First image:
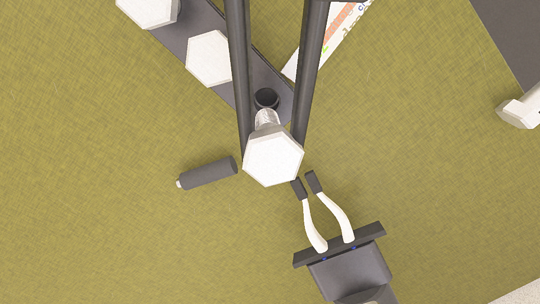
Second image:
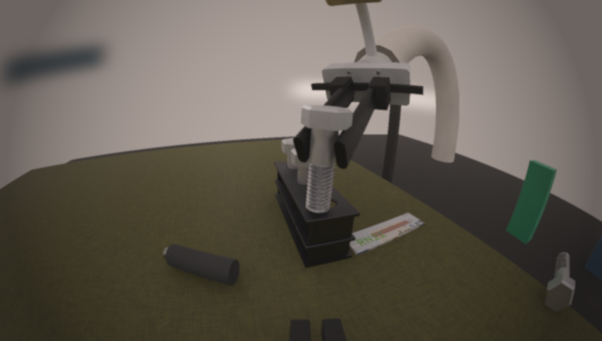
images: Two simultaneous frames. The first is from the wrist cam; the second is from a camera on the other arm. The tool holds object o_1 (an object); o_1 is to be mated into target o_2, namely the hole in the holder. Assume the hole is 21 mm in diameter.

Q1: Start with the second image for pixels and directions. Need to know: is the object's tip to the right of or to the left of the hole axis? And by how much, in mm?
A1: 5.1 mm left

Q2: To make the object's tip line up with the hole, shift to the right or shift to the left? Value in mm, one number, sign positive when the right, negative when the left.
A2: 5.1

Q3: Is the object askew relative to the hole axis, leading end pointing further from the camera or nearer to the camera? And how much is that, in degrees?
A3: 1 degree further

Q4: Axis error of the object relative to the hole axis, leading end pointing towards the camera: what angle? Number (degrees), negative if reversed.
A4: -1

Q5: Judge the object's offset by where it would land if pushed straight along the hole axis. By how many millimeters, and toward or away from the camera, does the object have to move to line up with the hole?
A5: 12.7 mm away from the camera.

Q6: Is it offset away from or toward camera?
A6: Toward

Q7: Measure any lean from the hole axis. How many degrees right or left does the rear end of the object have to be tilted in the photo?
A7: 2° left.

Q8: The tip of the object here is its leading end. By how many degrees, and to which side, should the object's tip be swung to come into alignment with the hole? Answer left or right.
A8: 2 degrees, right
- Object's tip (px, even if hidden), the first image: x=266, y=118
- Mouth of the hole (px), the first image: x=266, y=102
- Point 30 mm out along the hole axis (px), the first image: x=266, y=112
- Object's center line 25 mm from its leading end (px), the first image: x=268, y=129
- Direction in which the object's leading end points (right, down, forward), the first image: [-0.06, -0.43, 0.90]
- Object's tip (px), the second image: x=317, y=207
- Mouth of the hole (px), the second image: x=324, y=201
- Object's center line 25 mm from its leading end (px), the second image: x=320, y=178
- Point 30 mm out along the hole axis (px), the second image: x=326, y=168
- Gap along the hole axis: 1.4 mm
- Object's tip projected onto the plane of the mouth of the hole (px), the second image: x=317, y=208
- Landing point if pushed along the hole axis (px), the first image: x=266, y=118

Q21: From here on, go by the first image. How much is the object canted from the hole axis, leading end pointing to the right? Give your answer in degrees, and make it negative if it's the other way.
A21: -3

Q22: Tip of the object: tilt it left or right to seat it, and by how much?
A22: Right by 3°

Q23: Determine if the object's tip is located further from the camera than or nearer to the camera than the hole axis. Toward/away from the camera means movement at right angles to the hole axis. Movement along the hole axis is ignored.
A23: Further

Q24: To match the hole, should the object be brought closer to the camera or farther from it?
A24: Closer
